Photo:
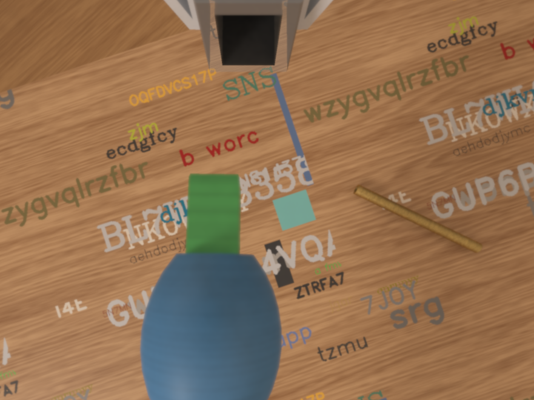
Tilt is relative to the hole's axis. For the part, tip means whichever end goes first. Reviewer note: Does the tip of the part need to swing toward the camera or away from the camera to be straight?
The tip needs to swing 4.3° toward the camera.
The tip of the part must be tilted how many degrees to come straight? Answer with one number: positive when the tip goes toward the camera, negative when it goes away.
+4.3°
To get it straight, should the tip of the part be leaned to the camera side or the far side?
Lean it 4.3° to the camera side.
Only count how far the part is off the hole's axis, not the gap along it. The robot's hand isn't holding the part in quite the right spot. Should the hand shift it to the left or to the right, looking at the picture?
It should shift it to the right.
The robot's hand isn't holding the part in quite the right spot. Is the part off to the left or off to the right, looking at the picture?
It's off to the left.
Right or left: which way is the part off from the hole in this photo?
It's off to the left.
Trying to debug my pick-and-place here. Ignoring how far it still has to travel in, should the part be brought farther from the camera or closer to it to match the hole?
Closer
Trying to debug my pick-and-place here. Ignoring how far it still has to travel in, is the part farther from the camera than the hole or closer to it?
Farther
